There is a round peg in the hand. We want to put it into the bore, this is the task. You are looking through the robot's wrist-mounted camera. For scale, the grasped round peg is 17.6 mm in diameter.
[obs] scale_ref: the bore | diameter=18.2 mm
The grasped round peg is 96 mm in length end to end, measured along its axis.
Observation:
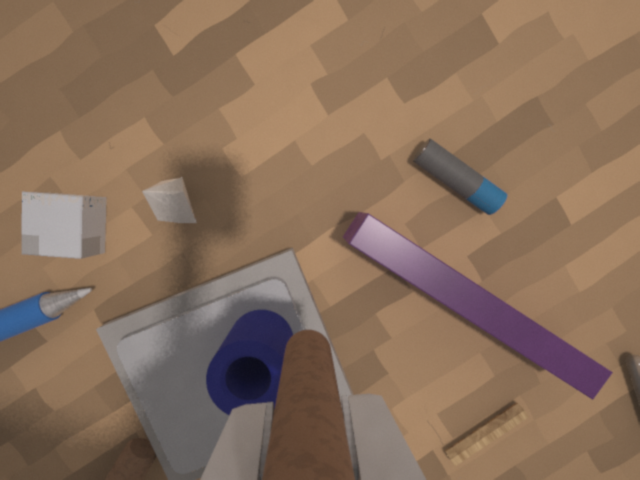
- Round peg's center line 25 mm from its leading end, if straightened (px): [307, 380]
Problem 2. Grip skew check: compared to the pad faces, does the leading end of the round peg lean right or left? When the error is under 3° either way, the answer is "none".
none
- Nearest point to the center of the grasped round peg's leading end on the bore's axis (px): [246, 382]
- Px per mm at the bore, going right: 2.6
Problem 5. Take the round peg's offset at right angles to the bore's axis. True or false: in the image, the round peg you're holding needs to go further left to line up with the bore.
True
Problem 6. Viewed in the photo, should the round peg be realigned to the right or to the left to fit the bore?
Left
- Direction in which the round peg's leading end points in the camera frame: [-0.03, -0.04, 1.00]
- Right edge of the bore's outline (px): [270, 384]
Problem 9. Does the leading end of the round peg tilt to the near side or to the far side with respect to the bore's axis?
Far side
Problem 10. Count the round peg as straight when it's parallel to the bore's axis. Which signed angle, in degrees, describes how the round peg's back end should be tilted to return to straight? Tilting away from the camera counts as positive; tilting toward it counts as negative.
+3°
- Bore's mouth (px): [247, 380]
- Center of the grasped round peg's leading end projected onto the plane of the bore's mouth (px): [308, 348]
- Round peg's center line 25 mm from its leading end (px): [308, 376]
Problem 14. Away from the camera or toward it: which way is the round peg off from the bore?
toward
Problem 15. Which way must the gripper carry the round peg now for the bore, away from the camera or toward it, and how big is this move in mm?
Away from the camera, 17.2 mm.
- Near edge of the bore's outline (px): [251, 358]
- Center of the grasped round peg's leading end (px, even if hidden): [308, 350]
